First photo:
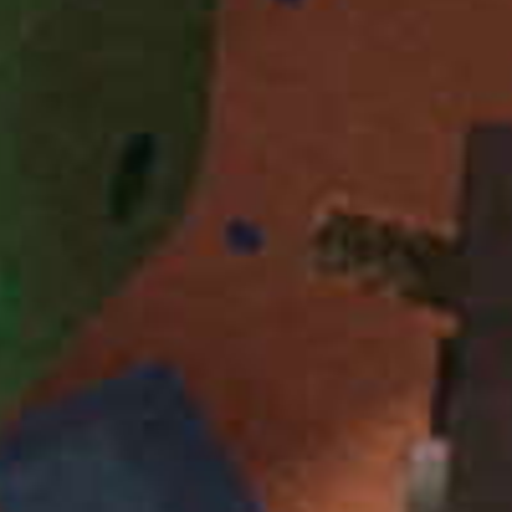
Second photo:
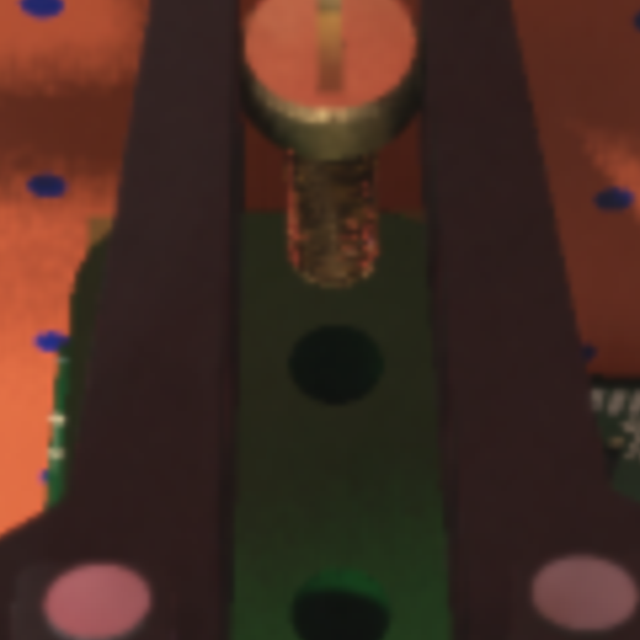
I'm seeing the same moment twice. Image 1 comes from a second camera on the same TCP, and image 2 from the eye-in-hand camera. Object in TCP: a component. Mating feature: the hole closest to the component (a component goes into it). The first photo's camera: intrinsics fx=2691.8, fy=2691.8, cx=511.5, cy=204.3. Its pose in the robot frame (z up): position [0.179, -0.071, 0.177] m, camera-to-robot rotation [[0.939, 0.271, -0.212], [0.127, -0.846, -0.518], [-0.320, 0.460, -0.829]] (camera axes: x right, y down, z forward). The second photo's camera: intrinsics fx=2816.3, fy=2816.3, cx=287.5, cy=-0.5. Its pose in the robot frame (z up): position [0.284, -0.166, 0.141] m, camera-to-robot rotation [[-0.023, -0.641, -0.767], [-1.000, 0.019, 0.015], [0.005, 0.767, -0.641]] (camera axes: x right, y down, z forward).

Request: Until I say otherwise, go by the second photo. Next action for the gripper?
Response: It's lined up and straight, so guide it straight in.

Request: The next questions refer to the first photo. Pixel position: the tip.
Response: (322, 234)

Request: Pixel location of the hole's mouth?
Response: (132, 177)

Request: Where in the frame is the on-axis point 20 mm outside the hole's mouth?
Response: (409, 259)

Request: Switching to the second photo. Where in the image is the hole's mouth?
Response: (336, 364)

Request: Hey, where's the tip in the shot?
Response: (334, 252)

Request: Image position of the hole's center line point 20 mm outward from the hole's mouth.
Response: (332, 196)

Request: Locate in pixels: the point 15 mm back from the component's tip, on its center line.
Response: (331, 115)

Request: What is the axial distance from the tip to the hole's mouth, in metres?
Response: 0.0139

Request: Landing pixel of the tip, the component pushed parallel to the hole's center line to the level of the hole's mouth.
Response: (336, 365)

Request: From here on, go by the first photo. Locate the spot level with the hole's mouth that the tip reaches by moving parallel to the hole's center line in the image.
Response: (131, 178)
